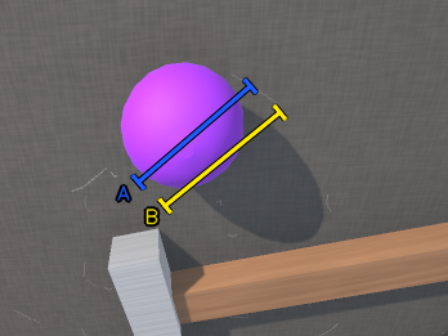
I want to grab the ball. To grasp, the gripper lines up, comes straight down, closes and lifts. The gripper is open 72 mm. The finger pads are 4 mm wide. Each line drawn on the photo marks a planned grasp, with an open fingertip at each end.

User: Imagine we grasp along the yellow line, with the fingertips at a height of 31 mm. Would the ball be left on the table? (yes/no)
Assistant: yes
